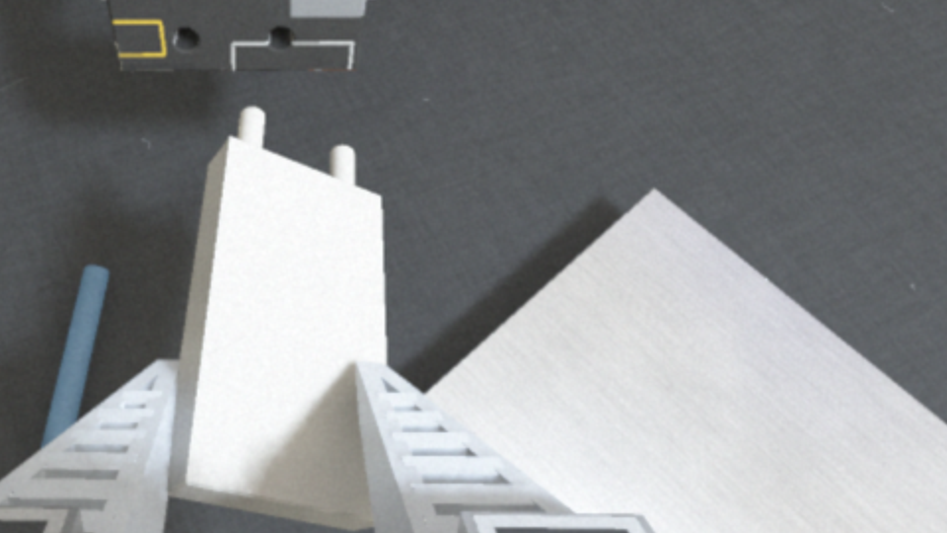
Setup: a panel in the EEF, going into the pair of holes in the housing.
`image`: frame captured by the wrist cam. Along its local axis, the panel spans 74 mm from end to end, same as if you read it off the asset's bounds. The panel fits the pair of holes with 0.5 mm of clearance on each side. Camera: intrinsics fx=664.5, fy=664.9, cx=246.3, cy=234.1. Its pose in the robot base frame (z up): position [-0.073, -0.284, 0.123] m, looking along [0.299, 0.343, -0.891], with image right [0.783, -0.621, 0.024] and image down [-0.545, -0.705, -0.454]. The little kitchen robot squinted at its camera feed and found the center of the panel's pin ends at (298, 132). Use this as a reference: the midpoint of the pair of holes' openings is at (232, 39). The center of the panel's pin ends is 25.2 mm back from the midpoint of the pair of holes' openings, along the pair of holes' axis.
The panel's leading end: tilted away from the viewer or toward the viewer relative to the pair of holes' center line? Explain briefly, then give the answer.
If it were straight, the panel would be seen about 39° from end-on
It's seen about 48° from end-on
Its back end leans 48 - 39 = 9° away from the viewer, so its leading end points toward the viewer
=> Toward
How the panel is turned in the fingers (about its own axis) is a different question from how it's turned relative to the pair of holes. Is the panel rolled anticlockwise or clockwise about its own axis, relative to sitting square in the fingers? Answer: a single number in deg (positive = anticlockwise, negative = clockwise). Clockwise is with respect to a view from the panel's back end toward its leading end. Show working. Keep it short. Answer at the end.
Across its leading end, its midline runs from (242, 109) to (351, 154)
Square in the fingers, that would run from (236, 130) to (362, 135)
So it's rolled about 28° clockwise
=> -28
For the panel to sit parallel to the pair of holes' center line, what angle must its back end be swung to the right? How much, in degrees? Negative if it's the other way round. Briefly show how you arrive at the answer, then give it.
Leading end at (298, 132)
50 mm back along its center line: (286, 359)
If it were straight, that would be at (308, 336)
The difference has a component of 19.9 px to the left
At about 6.19 px/mm, that's 19.9 / 6.19 = 3.2 mm
Its back end leans asin(3.2 / 50) = 4° that way, so its leading end points to the right
=> 4
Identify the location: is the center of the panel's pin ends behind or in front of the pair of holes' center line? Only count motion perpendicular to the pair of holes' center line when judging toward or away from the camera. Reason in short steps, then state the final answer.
Leading end at (298, 132), pair of holes at (232, 39)
Gap along the axis ≈ 25.2 mm
Pushed straight in, it lands at (295, 63)
Its miss has a component of 24.0 px away from the viewer
Scale that way ≈ 3.81 px/mm
Offset = 24.0 / 3.81 = 6.3 mm
=> Behind
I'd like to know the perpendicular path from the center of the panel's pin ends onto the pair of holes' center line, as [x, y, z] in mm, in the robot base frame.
[-10.3, 10.6, 5.4]
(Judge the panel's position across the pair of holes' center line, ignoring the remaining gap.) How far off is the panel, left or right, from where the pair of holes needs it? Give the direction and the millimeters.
14.4 mm right
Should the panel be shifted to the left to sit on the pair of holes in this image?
Yes
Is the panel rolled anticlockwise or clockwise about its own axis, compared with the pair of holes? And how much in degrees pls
Clockwise, 29°
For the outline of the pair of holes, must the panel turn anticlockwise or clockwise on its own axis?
Anticlockwise
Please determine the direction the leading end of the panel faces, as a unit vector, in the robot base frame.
[0.68, 0.72, -0.10]
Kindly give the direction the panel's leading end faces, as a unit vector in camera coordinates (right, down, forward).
[0.08, -0.84, 0.54]
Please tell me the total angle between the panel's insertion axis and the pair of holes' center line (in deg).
10°
